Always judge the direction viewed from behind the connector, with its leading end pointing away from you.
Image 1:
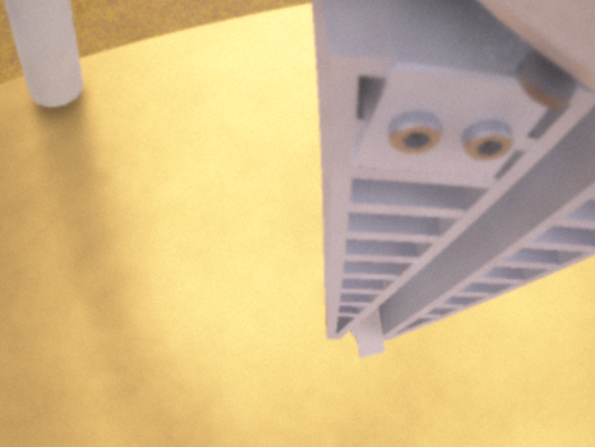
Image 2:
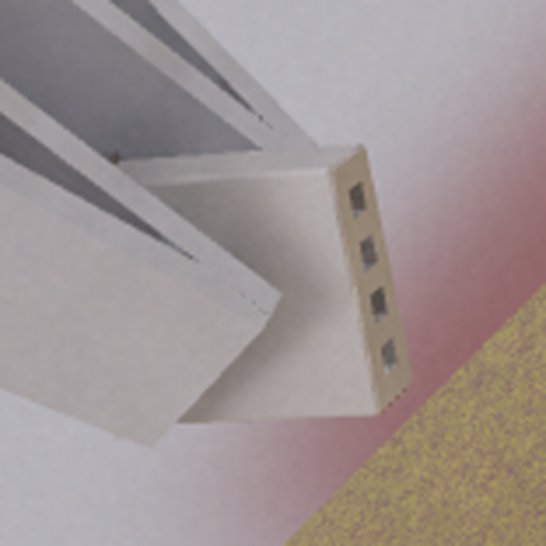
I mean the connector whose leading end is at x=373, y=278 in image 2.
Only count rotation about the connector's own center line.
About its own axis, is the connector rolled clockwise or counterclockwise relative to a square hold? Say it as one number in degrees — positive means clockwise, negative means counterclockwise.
-18
